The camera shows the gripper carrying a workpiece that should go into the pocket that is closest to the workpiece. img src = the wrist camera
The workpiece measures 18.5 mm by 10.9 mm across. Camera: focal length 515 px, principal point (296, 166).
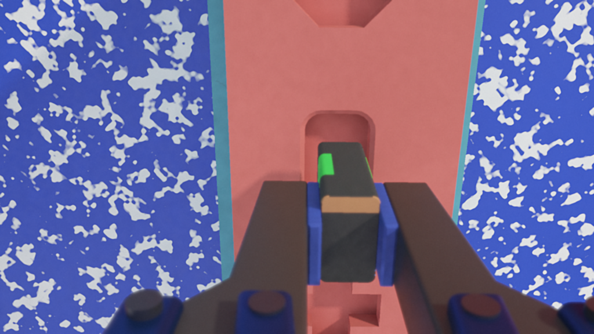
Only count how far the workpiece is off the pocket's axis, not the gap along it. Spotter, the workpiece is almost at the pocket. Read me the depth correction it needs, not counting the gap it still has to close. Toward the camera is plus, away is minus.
+2 mm
